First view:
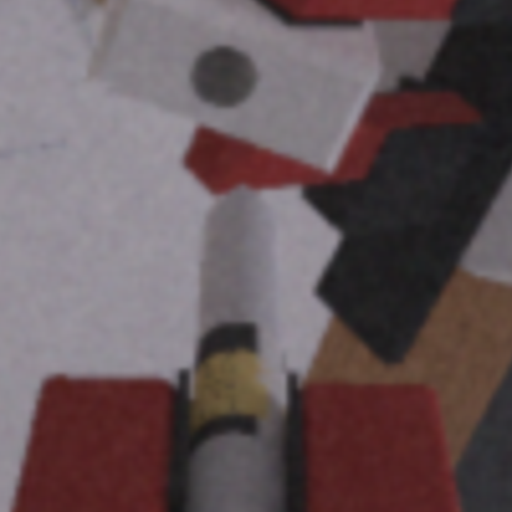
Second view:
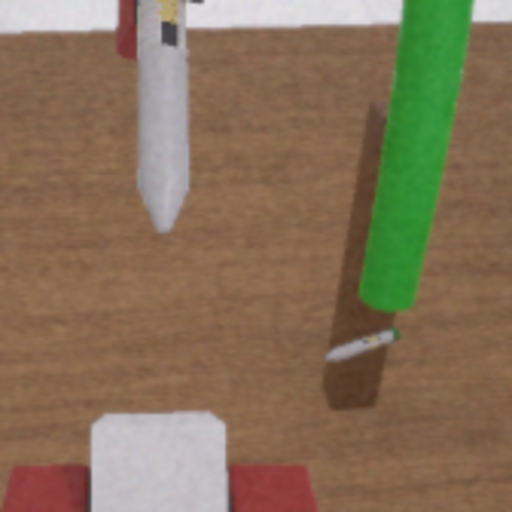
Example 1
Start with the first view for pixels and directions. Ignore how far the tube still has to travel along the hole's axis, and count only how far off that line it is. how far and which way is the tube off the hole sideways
2.9 mm right

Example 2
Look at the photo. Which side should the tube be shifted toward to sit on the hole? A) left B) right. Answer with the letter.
A
